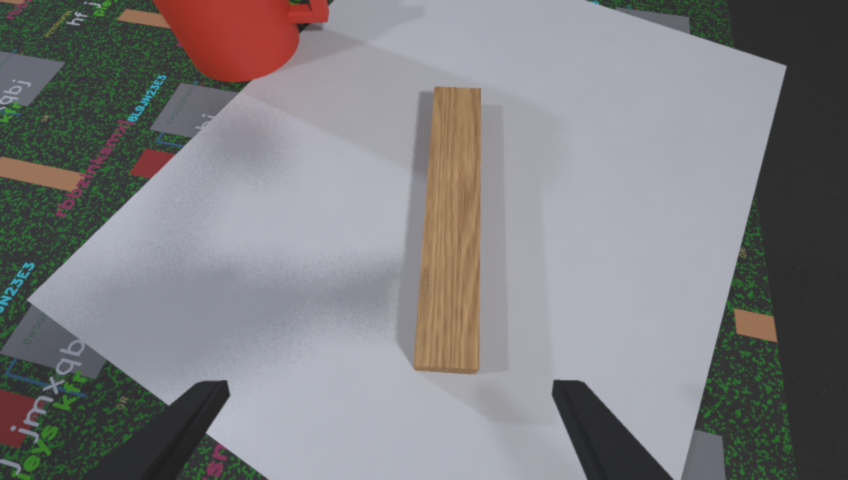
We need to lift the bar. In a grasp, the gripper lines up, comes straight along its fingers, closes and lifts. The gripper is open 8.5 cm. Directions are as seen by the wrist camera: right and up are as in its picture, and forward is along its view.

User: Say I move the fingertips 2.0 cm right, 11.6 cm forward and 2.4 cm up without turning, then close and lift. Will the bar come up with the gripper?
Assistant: Yes.

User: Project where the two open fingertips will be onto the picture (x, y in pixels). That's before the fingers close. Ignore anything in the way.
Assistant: [368, 266] and [520, 265]

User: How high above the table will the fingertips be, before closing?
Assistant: 0.6 cm

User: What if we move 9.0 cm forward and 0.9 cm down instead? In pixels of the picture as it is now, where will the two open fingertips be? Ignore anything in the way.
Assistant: [319, 337] and [492, 336]

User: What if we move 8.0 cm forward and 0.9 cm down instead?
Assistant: [314, 342] and [496, 341]

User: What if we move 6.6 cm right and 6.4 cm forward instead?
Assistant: [458, 331] and [658, 330]
